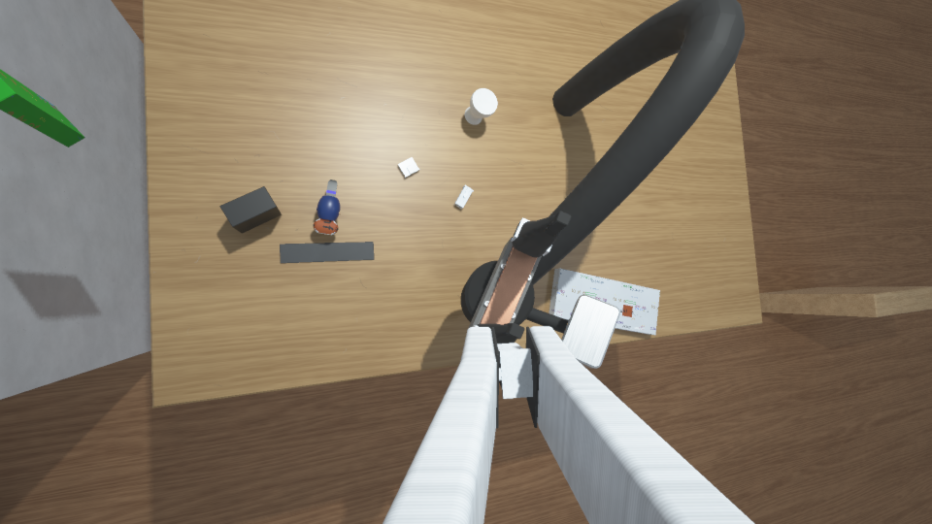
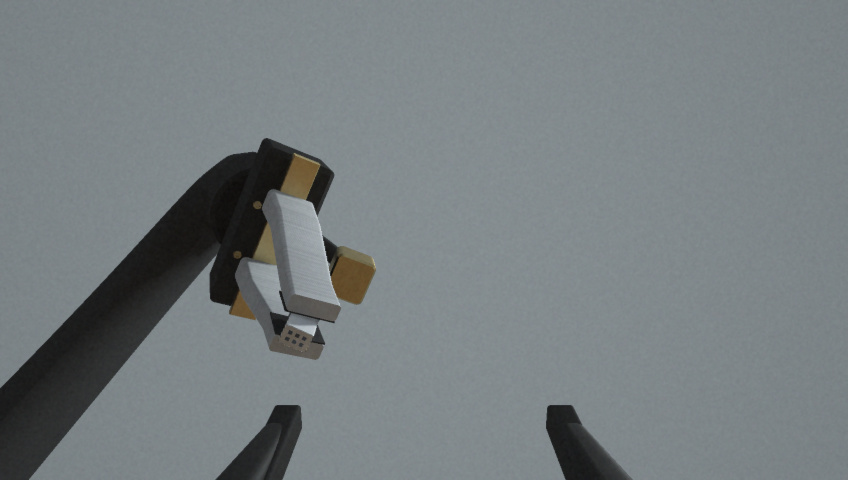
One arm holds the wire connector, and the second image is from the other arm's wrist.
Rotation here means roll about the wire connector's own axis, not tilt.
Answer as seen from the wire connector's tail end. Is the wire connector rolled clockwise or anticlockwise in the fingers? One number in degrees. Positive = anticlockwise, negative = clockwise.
3

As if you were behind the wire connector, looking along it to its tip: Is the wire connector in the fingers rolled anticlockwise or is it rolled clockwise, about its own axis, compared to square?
Anticlockwise

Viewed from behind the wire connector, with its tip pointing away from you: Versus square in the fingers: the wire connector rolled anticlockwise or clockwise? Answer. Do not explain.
Anticlockwise
